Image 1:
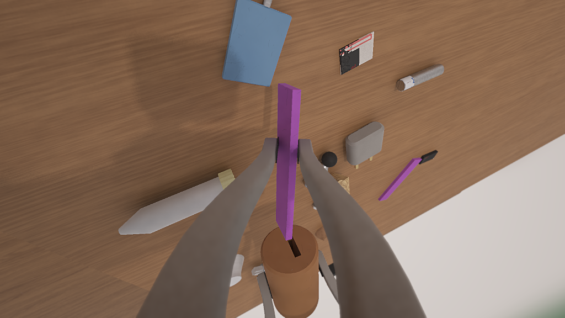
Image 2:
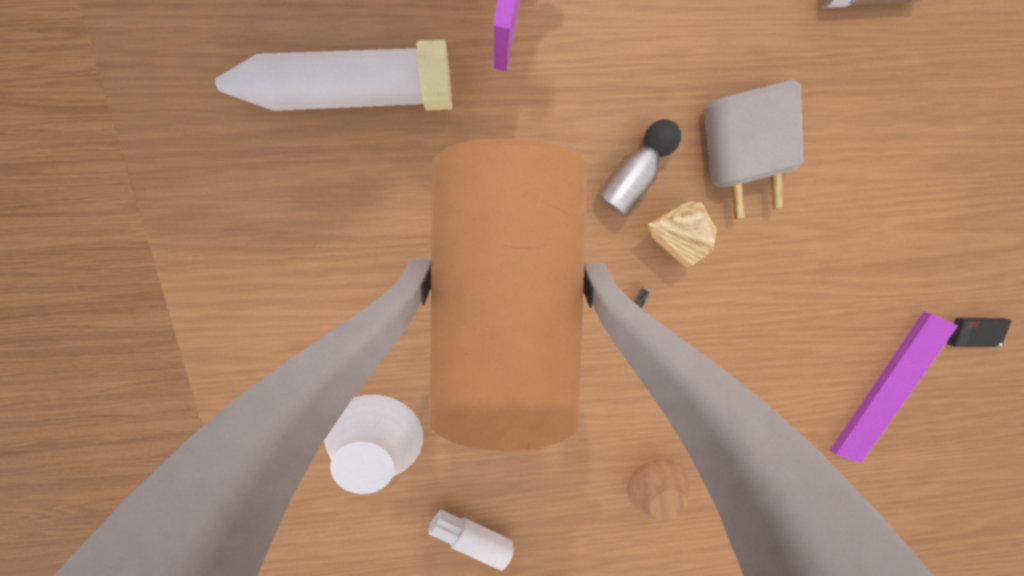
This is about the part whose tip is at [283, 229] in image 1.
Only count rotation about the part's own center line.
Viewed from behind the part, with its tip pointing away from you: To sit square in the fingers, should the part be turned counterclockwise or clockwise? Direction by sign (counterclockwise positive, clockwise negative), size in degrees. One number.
-22.7
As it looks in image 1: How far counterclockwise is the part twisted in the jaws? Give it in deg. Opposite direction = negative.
+22.7
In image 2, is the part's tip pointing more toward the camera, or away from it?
toward
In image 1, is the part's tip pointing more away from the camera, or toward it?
away
